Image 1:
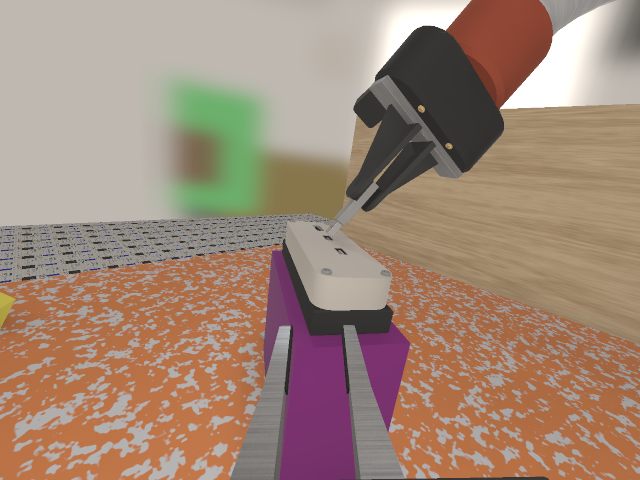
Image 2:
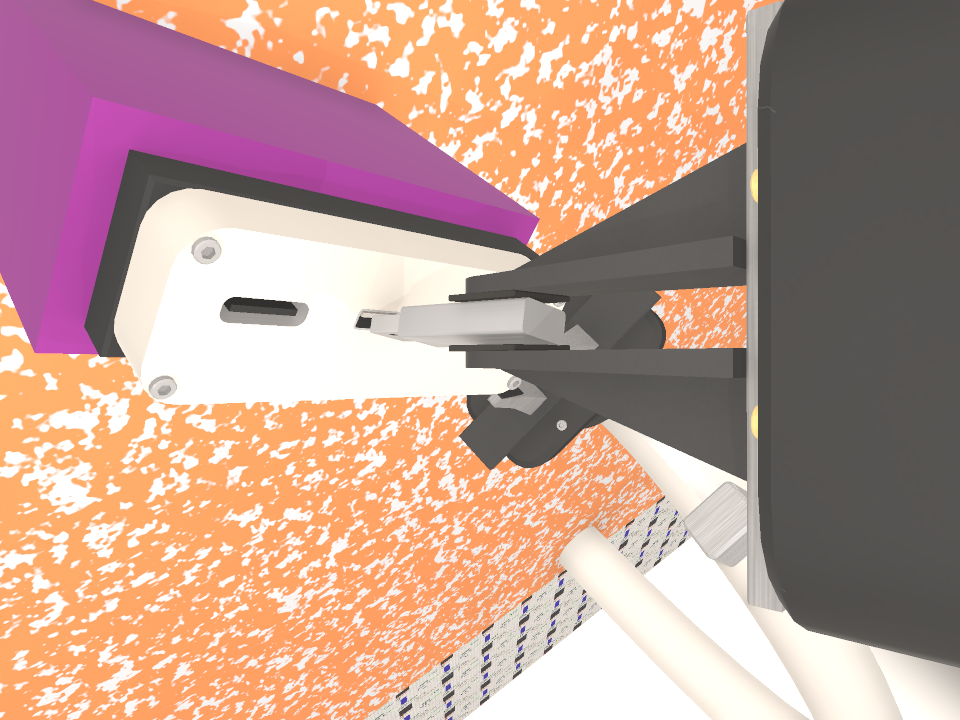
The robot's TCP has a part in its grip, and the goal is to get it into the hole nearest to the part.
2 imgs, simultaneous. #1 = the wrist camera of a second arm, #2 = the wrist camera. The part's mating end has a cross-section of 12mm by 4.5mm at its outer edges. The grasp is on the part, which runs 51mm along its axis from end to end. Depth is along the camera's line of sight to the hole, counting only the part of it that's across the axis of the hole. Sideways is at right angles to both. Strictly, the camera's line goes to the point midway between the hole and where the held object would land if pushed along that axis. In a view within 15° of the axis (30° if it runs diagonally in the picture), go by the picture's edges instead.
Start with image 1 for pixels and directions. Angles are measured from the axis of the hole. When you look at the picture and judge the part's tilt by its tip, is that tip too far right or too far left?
The tip is too far left.
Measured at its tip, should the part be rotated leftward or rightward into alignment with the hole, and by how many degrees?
Rightward, 33°
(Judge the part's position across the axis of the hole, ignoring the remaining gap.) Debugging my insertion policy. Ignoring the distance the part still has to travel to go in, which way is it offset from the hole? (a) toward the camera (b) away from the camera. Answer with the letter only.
a
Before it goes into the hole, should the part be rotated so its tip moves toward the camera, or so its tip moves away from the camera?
It should be rotated so its tip moves away from the camera.
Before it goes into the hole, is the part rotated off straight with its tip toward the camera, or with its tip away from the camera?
It's rotated with its tip toward the camera.
